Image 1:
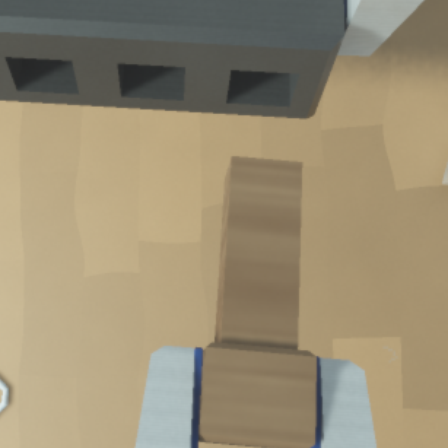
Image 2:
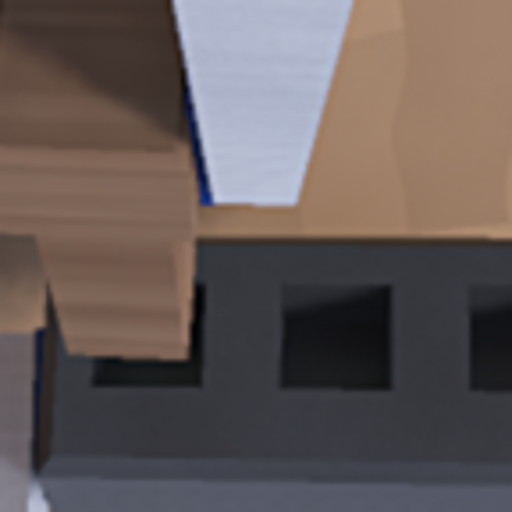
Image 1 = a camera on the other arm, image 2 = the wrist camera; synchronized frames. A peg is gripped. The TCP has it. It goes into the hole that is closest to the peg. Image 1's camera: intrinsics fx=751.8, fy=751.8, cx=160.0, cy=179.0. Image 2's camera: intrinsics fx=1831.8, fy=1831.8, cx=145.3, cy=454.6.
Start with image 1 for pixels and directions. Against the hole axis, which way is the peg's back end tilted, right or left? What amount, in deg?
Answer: left, 1°
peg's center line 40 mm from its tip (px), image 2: [97, 111]
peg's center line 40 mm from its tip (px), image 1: [251, 397]
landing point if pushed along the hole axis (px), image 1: [263, 81]
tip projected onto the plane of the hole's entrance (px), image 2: [147, 359]
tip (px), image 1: [261, 171]
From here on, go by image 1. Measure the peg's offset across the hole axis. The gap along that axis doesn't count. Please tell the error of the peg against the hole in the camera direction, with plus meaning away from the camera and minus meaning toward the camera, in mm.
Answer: -3.1 mm
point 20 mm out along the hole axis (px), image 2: [133, 271]
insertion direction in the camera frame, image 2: [0.08, 0.27, 0.96]
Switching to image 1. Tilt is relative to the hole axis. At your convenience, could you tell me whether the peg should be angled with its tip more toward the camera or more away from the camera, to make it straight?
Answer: Away
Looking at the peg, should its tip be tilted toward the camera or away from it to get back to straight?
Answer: away
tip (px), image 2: [132, 302]
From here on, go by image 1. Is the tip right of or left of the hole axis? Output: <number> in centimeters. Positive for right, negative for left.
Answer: 0.04
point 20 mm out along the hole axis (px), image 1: [259, 182]
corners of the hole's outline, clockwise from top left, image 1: [230, 69], [299, 73], [289, 107], [226, 103]
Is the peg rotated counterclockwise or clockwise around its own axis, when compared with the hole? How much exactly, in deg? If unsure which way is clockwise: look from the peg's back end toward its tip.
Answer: clockwise, 2°
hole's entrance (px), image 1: [261, 89]
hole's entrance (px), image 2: [149, 334]
